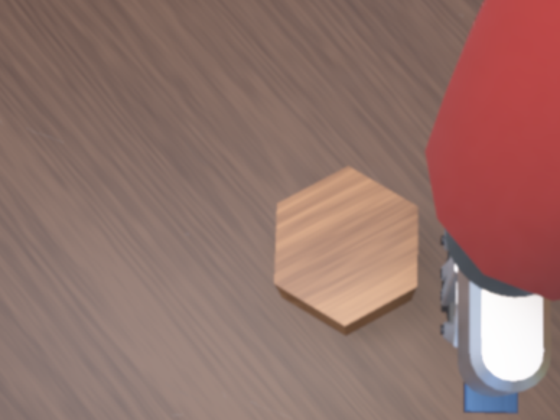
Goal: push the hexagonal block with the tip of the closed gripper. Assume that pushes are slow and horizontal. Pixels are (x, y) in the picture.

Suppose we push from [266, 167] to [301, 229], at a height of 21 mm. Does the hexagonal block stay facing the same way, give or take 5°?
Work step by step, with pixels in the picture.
In the picture, it goes mostly down.
The center of mass is at [347, 254].
The push's line passes left of the center of mass.
Pushing down, left of the center of mass, turns it counterclockwise.
Answer: No
